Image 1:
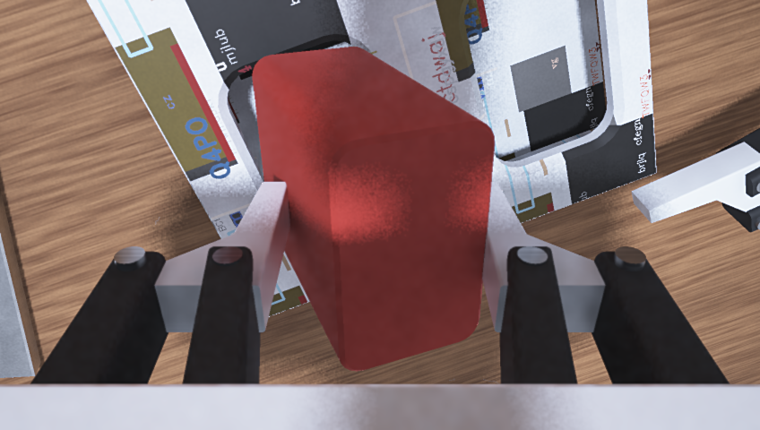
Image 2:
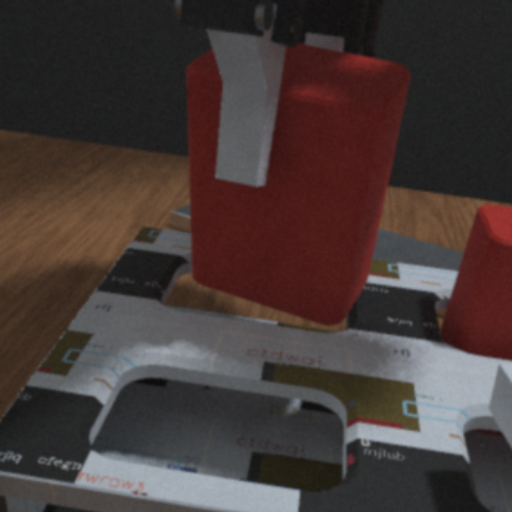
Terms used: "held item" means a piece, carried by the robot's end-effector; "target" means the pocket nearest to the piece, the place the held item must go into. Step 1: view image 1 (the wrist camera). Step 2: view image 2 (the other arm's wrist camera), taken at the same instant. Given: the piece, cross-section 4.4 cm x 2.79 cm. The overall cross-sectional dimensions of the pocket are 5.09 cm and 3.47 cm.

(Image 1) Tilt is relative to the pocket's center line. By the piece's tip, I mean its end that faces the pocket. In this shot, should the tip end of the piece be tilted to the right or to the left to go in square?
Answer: It should be tilted to the right.
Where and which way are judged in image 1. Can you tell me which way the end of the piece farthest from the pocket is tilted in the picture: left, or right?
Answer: Right
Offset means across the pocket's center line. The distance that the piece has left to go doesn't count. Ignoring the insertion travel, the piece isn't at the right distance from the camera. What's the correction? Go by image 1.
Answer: Move it farther from the camera.
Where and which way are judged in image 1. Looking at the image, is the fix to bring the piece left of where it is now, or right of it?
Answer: The fix is to bring it right.
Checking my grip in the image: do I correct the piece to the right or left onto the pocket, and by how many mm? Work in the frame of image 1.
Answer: Right, 1 mm
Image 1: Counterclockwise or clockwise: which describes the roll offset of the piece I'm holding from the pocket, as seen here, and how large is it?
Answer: Clockwise, 17.2°.
